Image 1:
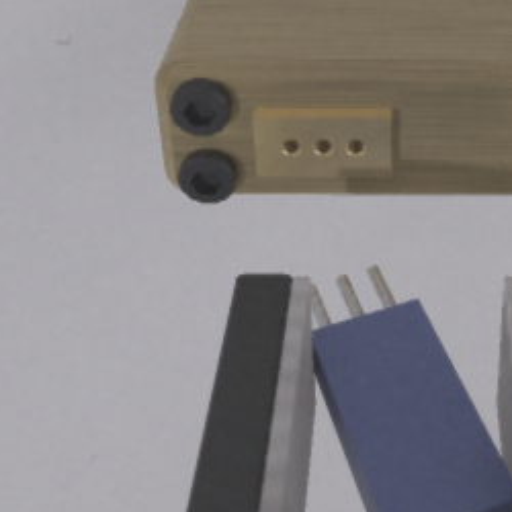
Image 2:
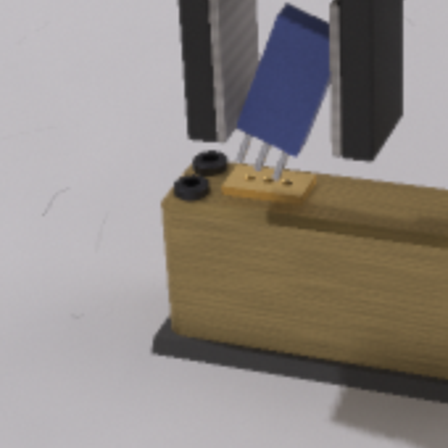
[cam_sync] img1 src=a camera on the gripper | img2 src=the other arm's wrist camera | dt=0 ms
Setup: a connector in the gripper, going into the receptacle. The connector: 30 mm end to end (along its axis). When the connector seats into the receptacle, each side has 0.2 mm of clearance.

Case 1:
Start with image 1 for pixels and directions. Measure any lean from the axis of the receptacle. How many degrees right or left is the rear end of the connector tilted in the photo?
22° right.
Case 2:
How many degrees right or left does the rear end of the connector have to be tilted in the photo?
22° left.
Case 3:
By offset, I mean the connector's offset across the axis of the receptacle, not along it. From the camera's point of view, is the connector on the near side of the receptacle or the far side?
The far side.
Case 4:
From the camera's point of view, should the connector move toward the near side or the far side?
Toward the near side.
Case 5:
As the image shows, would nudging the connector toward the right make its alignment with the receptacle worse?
Yes
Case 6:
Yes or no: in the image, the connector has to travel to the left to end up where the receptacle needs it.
Yes
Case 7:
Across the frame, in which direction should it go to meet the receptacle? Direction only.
left
